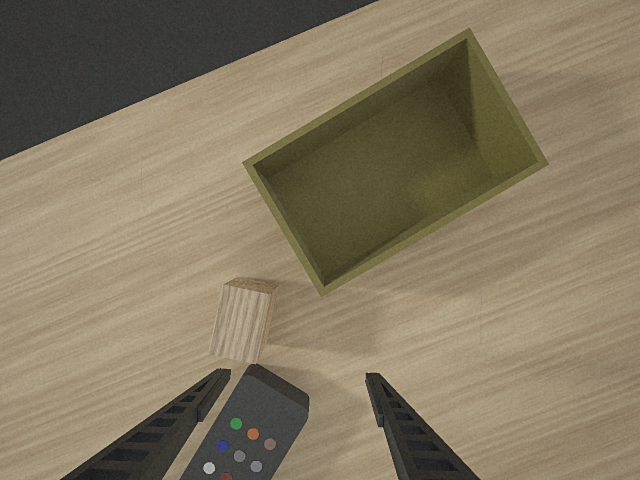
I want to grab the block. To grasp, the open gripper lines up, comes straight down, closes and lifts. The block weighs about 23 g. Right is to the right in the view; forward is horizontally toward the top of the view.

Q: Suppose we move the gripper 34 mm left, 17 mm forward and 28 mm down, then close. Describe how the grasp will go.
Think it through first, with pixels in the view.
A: Open fingertips: (183, 322) and (296, 325)
Their height above the table: 37 mm
Way in: clear.
Between the pads: nothing. They close 2 mm short of it.
Answer: The fingers miss it, and close on air.

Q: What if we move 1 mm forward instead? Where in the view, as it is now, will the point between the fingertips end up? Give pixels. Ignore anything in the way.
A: (297, 374)

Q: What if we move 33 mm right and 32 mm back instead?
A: (367, 443)
